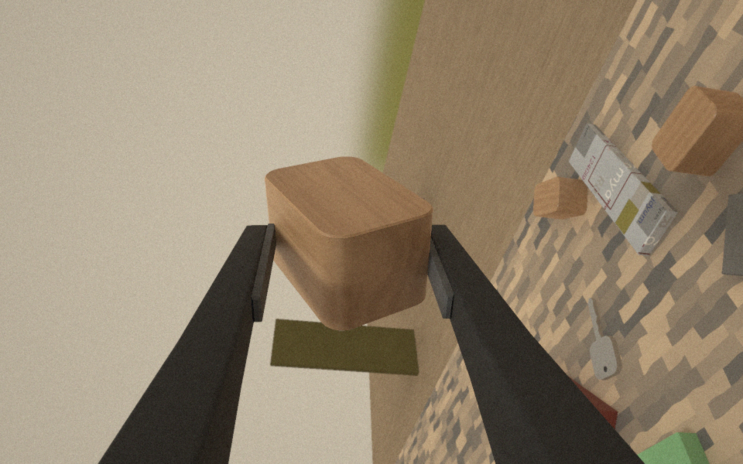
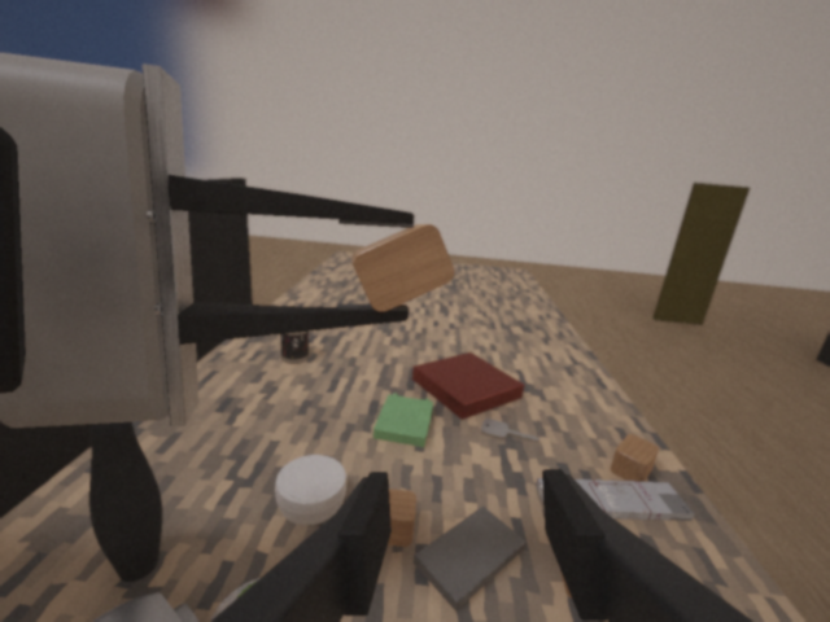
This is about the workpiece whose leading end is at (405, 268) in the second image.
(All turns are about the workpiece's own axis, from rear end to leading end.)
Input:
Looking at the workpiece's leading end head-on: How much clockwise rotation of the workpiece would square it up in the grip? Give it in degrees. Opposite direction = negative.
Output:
26
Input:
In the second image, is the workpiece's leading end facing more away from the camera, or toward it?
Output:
Toward
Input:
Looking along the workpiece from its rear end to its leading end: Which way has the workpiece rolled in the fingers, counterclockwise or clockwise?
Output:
Clockwise
